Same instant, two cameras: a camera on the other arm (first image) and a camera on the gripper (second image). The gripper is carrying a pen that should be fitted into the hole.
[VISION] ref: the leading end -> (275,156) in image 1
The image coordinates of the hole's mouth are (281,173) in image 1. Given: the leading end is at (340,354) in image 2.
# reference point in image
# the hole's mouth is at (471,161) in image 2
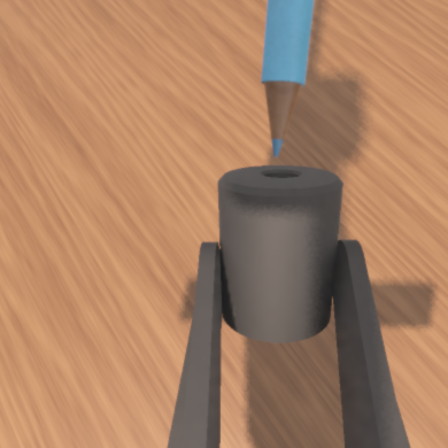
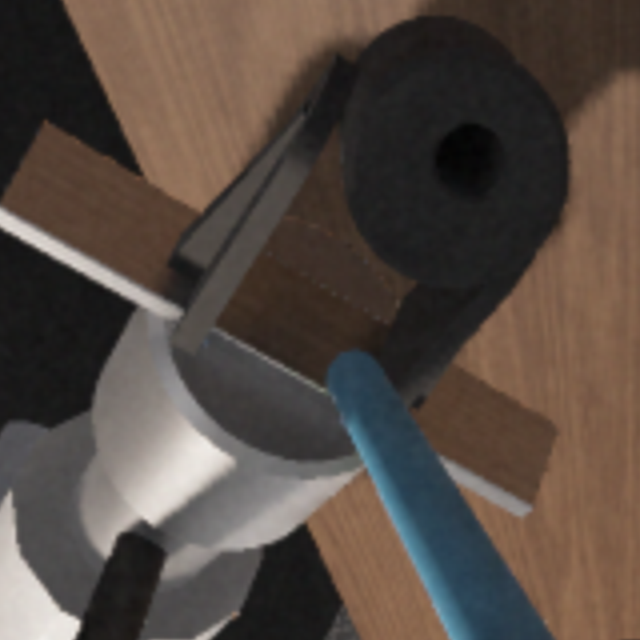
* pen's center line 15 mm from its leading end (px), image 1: (284,71)
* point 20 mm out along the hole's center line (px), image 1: (283,95)
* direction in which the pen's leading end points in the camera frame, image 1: [-0.07, 0.96, 0.28]
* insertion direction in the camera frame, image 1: [0.01, 0.92, 0.39]
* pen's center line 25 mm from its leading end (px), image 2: (368,404)
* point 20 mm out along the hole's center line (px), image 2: (487,192)
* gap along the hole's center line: 0.0096 m
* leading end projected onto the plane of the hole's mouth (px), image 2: (339,334)
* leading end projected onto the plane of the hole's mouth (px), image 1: (274,205)
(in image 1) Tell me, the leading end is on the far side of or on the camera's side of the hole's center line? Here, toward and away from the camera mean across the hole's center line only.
camera's side
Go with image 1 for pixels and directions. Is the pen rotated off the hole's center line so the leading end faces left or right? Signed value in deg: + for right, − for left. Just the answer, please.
-4
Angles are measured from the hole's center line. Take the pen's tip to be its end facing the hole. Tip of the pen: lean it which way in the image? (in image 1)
Right
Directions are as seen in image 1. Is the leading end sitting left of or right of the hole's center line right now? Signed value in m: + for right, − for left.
-0.0013
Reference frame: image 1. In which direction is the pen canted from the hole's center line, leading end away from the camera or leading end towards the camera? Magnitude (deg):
7° towards
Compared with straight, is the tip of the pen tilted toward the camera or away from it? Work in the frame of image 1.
The tip is tilted 7° toward the camera.
